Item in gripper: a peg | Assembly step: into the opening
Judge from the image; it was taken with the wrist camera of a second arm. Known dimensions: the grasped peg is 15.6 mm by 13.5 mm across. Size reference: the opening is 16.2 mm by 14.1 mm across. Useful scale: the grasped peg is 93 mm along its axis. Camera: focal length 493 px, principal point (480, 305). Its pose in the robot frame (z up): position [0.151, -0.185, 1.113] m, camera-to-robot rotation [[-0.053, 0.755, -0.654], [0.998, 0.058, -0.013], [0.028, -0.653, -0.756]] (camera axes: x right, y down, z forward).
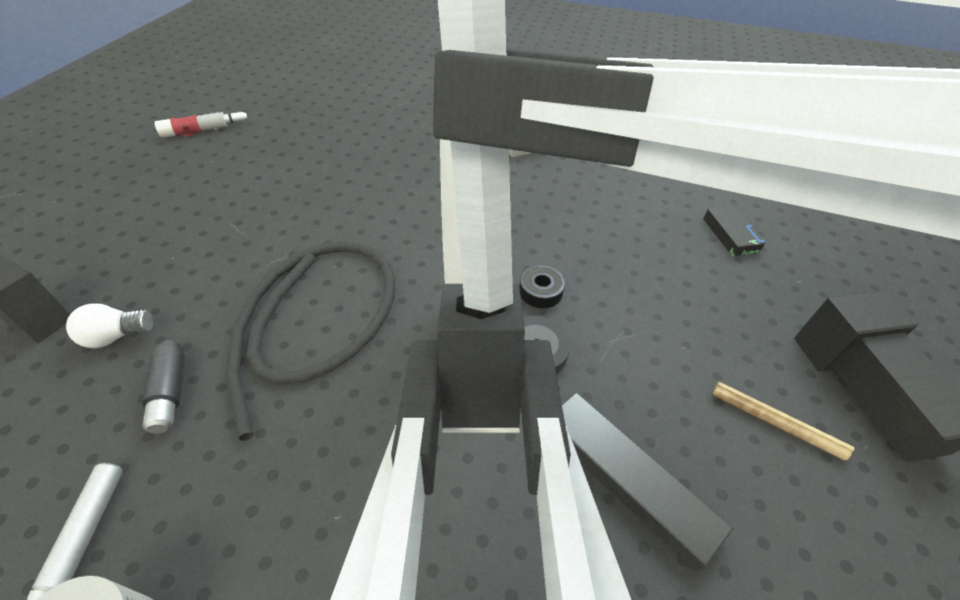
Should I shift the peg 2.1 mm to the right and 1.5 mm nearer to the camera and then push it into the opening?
No. That move goes the wrong way. Swing the peg's back end 3° to the right, pivoting on its leading end. Shift the peg 2.1 mm to the left and 1.5 mm nearer to the camera. Then push it straight in.
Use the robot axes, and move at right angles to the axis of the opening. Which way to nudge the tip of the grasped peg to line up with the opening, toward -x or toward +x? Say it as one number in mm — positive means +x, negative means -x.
1.5
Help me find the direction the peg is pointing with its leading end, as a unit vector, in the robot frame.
[0.29, 0.10, -0.95]
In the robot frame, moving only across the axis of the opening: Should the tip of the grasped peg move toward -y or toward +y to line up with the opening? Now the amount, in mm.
2.1 mm -y
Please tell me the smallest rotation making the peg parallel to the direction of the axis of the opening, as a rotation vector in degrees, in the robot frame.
[-3, -1, -1]
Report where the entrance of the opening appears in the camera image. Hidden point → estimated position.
(480, 304)
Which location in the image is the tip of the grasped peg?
(488, 297)
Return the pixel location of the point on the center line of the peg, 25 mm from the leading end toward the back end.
(483, 215)
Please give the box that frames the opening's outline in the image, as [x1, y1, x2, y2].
[455, 290, 505, 318]
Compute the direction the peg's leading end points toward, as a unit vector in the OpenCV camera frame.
[0.06, 0.85, 0.53]
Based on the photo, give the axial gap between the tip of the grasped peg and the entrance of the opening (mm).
1.2
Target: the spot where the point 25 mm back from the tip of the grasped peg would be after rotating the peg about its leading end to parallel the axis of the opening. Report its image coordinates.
(489, 214)
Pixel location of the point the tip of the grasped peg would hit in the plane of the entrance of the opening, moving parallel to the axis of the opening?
(488, 301)
